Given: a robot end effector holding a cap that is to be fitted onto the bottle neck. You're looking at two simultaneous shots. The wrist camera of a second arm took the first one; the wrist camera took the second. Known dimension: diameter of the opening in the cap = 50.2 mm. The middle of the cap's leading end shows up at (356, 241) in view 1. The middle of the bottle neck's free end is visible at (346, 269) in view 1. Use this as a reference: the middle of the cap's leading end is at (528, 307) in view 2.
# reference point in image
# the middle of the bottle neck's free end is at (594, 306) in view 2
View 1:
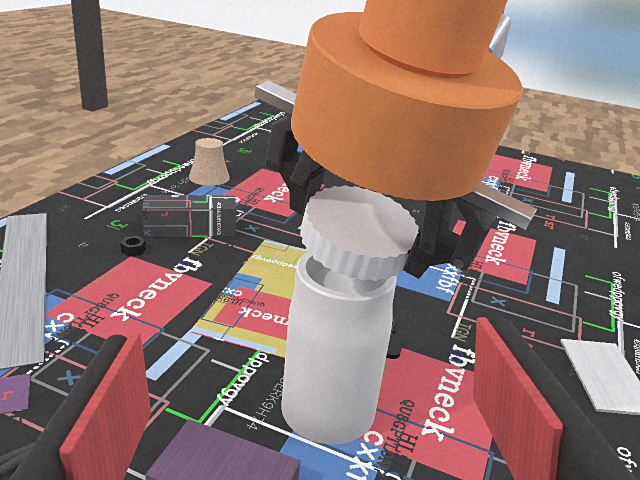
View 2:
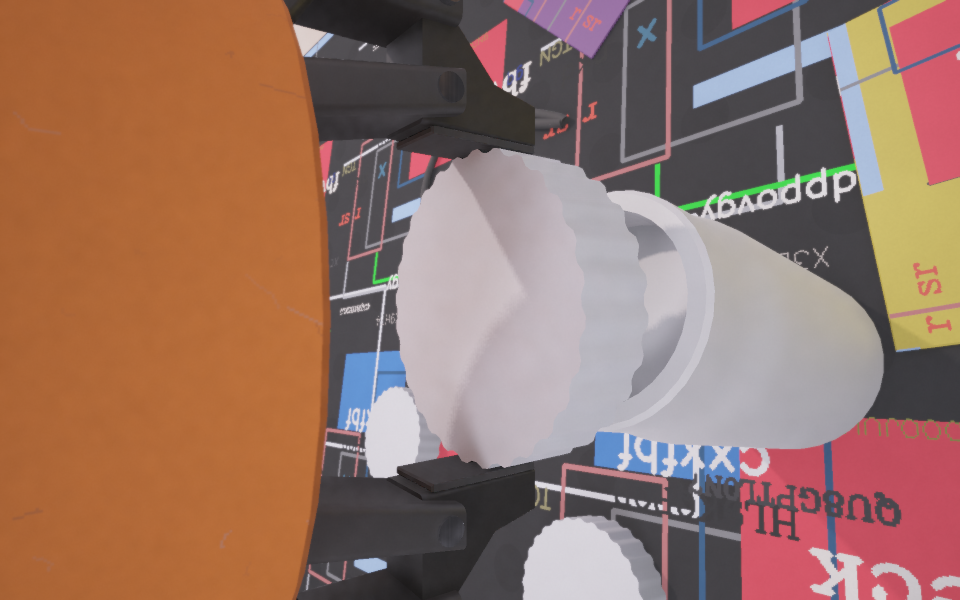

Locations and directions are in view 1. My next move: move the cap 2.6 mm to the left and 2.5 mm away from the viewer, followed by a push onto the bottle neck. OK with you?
Not yet. Swing the cap's back end 8 degrees to the left and 8 degrees away from the viewer, pivoting on its leading end. Then make that move, and push it straight on.
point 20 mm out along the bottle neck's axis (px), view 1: (351, 234)
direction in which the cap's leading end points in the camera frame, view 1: [-0.22, 0.77, 0.60]
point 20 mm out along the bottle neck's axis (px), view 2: (526, 287)
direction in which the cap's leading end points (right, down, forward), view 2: [0.81, 0.00, 0.59]
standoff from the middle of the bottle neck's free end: 17.7 mm
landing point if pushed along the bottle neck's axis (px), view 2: (587, 322)
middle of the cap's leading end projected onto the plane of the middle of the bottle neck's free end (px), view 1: (351, 273)
